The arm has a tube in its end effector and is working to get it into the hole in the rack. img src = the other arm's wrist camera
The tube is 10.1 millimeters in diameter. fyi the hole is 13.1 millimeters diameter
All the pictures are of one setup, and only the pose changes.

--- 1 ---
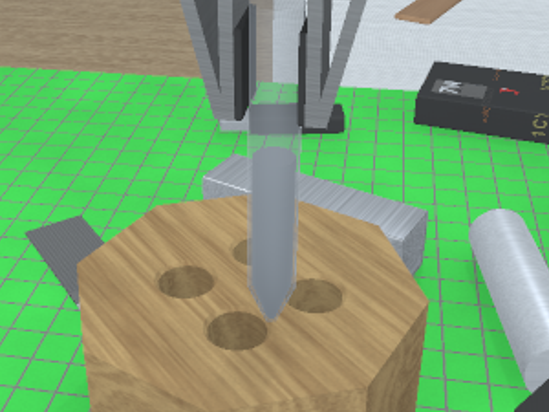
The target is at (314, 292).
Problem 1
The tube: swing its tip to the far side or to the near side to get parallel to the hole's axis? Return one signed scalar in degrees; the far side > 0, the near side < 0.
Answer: 1

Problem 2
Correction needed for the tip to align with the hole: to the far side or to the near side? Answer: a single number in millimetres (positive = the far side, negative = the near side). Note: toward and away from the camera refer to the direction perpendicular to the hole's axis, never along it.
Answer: 12.2

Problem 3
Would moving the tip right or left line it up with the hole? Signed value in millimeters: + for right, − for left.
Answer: 9.4

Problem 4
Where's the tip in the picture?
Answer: (270, 318)

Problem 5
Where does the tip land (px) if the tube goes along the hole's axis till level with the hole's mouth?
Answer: (270, 325)

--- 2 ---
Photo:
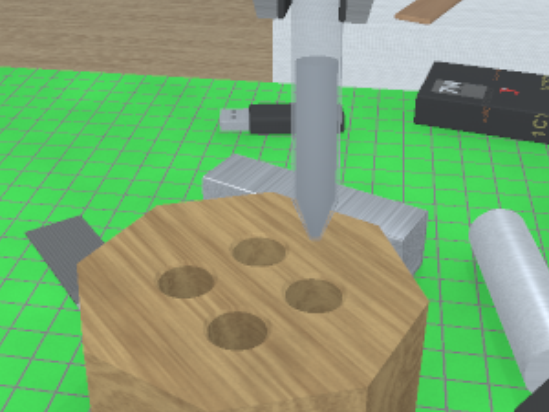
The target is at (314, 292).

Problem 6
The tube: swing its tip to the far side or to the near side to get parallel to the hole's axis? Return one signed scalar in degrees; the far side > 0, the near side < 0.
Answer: 9

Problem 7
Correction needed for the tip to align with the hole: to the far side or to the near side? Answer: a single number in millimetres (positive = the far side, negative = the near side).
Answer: 1.6

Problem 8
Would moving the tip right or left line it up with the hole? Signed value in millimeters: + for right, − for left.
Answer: 0.3

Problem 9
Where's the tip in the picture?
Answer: (315, 238)

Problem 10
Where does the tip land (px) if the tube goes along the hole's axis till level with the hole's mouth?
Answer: (312, 296)

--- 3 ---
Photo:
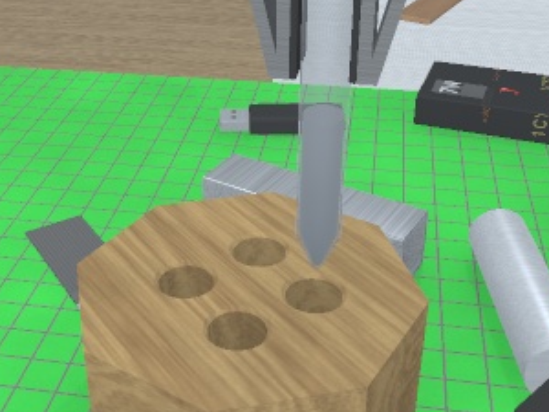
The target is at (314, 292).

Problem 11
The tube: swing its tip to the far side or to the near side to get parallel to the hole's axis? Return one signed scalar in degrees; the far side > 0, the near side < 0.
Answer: -4

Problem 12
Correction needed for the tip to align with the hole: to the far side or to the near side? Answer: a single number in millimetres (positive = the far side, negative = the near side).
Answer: -3.7

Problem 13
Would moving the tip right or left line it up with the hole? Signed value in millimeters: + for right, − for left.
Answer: -0.4

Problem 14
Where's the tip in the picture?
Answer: (316, 264)

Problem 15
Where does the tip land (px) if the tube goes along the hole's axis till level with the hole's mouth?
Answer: (315, 282)
